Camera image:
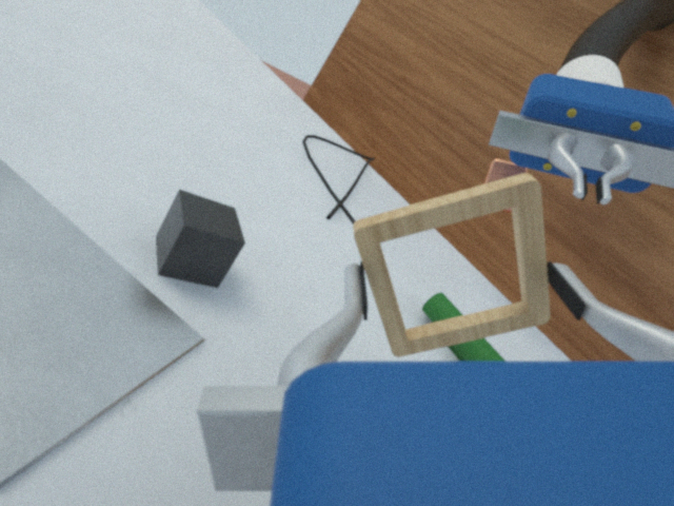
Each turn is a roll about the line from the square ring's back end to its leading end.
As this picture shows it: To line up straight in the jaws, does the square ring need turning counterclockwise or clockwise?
Clockwise
